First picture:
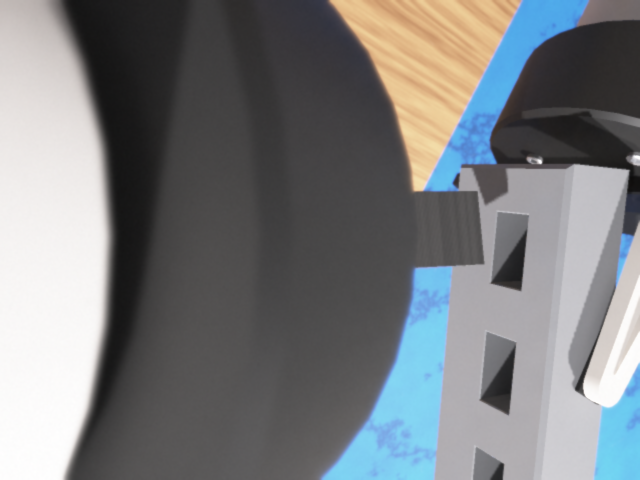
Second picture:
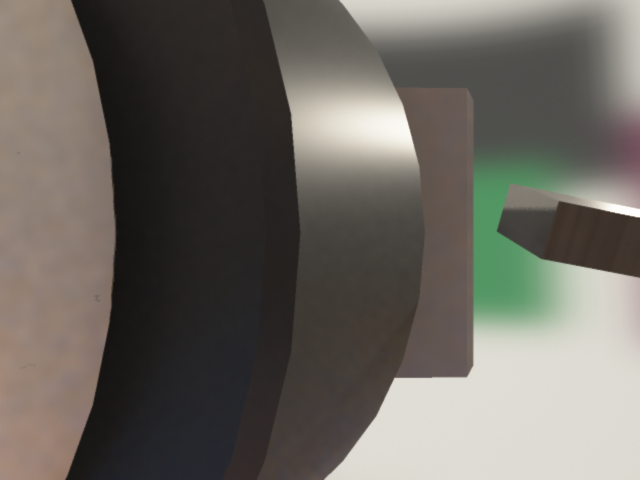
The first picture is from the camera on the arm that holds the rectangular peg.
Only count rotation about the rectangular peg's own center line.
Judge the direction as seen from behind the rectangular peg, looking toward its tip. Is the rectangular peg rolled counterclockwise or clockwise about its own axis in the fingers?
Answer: counterclockwise
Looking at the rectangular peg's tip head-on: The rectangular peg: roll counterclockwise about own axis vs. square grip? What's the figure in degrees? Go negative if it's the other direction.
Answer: -6
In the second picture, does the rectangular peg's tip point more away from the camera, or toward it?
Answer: toward
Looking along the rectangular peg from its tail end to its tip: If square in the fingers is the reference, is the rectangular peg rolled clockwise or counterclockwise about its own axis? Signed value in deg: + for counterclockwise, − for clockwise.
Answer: +6
